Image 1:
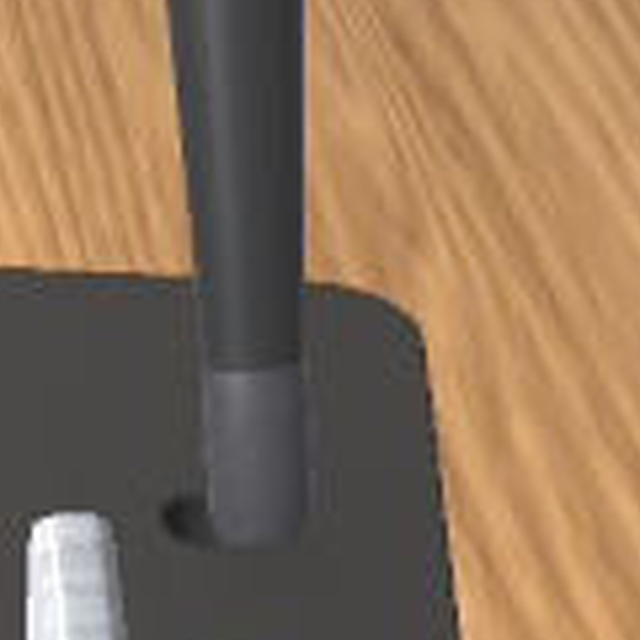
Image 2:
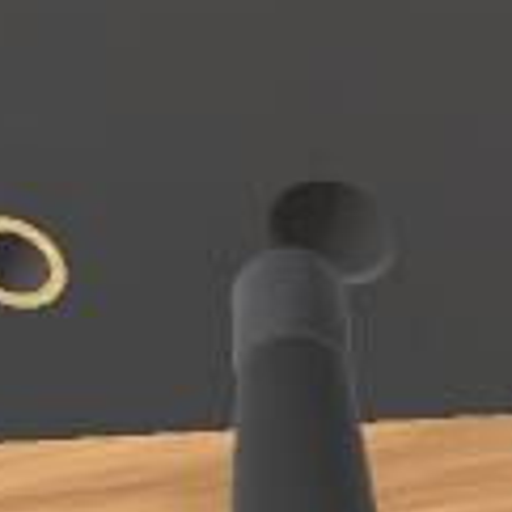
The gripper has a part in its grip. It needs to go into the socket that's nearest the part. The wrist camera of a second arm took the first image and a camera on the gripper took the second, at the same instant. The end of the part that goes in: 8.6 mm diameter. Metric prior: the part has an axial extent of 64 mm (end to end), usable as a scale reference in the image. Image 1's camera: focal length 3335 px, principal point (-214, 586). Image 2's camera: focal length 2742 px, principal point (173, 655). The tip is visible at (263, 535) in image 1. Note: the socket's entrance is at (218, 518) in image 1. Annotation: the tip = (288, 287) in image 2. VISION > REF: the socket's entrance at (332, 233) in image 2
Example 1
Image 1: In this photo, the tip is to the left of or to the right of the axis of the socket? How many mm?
Right, 3.8 mm

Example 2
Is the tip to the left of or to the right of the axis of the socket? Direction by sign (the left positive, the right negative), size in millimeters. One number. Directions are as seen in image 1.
-3.8

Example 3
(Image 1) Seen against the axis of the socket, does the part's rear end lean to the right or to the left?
Left

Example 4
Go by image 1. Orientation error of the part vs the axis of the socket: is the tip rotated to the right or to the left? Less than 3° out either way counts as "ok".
Right

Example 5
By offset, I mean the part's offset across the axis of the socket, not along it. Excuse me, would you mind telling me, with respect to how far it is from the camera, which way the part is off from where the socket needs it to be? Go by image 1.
Too near the camera

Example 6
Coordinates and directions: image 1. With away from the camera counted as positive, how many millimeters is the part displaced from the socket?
-4.1 mm
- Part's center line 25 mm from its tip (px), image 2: (299, 464)
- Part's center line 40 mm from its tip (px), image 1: (237, 47)

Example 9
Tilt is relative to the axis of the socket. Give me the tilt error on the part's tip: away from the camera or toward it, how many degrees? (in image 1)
Toward the camera, 20°

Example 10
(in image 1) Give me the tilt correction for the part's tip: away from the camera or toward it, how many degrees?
Away from the camera, 20°
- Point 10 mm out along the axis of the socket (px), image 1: (227, 416)
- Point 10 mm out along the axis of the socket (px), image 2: (297, 321)
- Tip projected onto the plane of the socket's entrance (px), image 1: (262, 549)
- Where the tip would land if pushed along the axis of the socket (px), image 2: (293, 275)
